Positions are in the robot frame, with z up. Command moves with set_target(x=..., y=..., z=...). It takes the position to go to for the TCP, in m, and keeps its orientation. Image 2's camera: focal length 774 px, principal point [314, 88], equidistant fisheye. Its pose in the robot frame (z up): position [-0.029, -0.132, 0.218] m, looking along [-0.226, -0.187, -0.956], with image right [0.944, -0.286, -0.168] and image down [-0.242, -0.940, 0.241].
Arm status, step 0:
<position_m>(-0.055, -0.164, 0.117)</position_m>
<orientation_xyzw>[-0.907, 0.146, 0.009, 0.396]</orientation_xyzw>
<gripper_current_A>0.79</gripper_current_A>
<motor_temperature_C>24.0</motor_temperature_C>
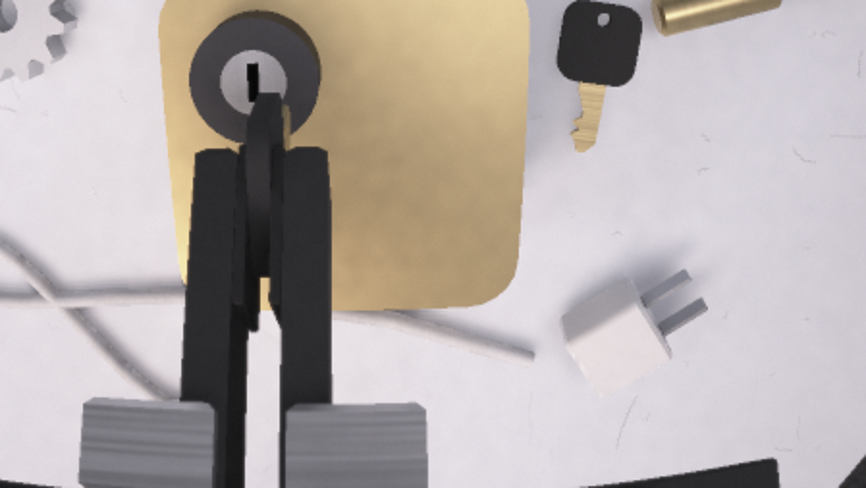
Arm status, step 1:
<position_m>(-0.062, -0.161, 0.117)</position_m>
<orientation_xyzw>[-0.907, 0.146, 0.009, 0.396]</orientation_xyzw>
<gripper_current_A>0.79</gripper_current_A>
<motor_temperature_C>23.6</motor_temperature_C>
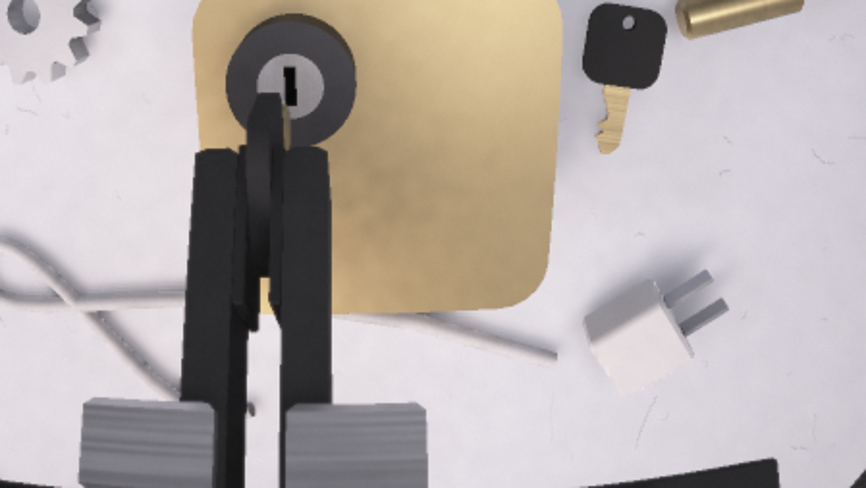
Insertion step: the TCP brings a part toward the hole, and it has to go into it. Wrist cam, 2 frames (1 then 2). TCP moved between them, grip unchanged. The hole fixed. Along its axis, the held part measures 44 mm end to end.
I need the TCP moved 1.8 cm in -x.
set_target(x=-0.080, y=-0.161, z=0.117)
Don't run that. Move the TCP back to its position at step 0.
set_target(x=-0.055, y=-0.164, z=0.117)
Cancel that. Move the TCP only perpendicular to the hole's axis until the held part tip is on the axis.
set_target(x=-0.062, y=-0.160, z=0.117)
